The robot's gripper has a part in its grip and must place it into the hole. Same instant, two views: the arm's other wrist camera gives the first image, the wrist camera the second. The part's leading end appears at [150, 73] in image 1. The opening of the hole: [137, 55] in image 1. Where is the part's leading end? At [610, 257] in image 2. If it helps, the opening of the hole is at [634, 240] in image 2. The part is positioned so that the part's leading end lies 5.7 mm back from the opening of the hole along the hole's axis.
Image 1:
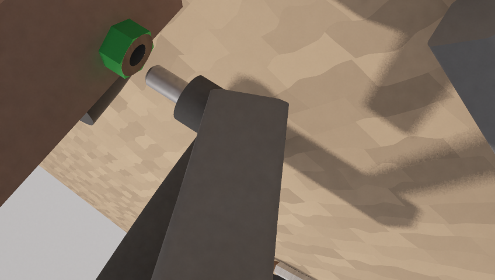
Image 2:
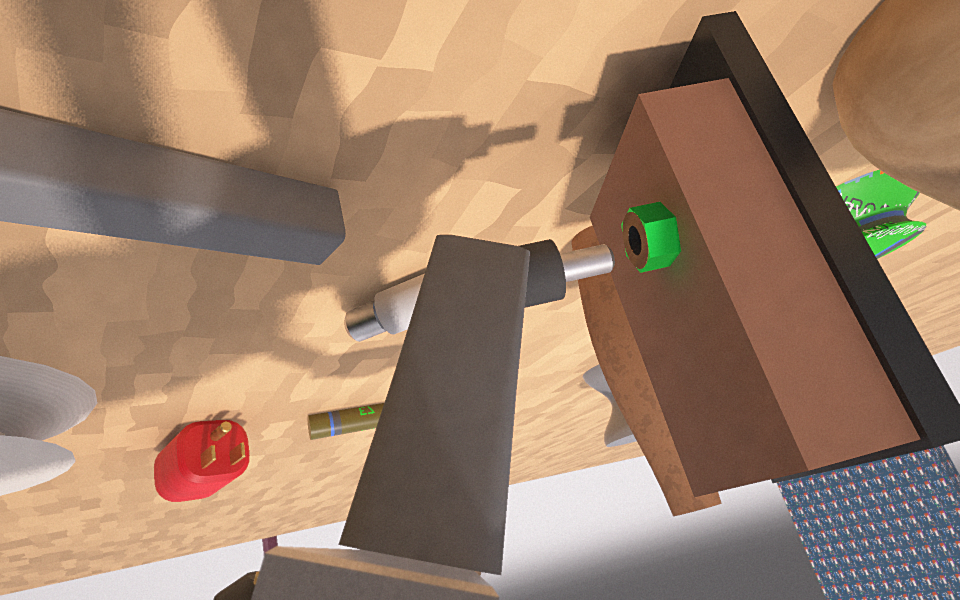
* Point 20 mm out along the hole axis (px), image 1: [206, 98]
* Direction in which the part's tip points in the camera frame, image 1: [-0.83, -0.52, 0.19]
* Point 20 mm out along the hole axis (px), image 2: [535, 261]
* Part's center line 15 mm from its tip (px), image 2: [535, 273]
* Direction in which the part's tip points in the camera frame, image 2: [0.97, -0.21, 0.13]
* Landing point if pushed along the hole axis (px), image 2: [638, 251]
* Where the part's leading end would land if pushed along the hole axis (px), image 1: [131, 61]
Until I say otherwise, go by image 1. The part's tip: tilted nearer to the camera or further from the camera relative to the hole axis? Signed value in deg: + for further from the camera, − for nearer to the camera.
0.0
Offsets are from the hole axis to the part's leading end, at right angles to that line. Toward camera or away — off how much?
1.1 mm toward the camera.
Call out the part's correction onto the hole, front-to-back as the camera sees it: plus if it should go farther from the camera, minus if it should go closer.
+1.1 mm
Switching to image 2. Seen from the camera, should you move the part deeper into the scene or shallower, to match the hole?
Deeper
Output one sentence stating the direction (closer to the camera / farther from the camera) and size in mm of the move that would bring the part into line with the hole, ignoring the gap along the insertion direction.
Move it 0.6 mm farther from the camera.
